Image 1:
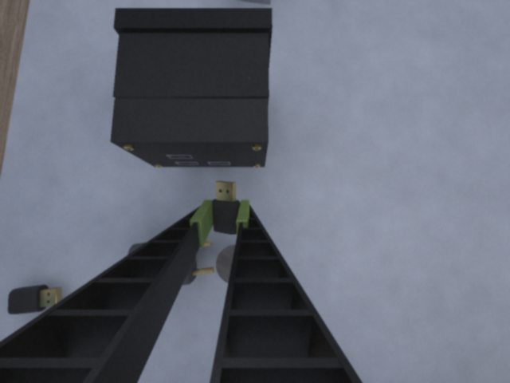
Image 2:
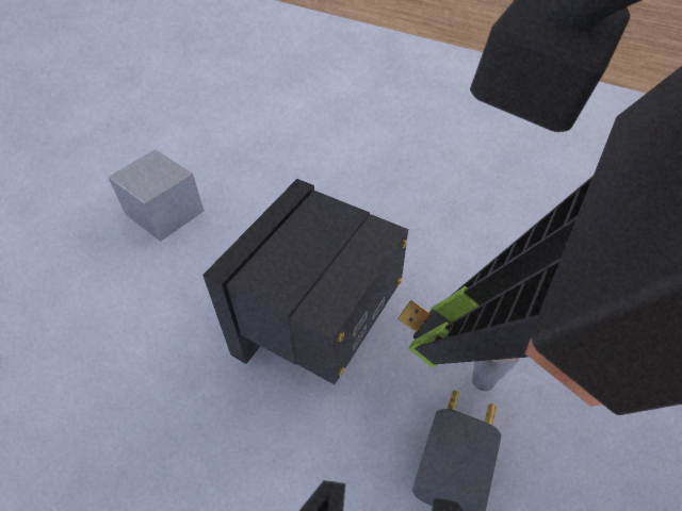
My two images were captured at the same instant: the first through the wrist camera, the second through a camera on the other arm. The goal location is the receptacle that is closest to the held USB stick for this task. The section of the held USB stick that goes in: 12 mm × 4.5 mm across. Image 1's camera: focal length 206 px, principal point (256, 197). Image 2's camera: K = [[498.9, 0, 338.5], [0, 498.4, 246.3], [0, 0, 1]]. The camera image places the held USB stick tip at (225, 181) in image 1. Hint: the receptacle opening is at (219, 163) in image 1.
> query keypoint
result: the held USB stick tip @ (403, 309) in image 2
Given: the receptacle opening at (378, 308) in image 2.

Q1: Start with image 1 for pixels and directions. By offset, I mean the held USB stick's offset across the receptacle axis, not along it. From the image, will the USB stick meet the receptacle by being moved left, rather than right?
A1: Yes
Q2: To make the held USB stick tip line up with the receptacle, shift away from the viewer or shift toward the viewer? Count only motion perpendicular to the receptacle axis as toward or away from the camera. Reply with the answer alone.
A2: Away
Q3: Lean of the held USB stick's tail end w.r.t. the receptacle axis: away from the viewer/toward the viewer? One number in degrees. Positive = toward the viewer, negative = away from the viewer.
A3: -20
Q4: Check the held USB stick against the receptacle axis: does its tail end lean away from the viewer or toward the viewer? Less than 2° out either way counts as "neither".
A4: Away
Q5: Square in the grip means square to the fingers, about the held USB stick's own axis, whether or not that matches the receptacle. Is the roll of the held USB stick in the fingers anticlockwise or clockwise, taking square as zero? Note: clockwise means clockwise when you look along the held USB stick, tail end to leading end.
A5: Anticlockwise
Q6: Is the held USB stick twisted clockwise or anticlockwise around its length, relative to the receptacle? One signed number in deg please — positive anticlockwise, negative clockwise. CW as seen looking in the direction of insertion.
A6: +22
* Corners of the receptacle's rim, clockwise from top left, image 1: (208, 162), (228, 162), (229, 164), (210, 164)
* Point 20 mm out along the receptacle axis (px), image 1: (218, 194)
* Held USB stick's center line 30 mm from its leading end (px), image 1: (226, 227)
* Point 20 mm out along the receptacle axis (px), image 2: (413, 324)
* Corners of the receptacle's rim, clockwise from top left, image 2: (384, 297), (383, 302), (372, 319), (373, 314)
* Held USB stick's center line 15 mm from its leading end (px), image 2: (427, 326)
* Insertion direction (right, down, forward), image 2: [-0.86, -0.38, 0.35]
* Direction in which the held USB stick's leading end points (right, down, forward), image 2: [-0.80, -0.59, 0.08]
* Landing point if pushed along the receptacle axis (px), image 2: (383, 299)
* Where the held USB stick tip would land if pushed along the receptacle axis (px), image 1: (226, 162)
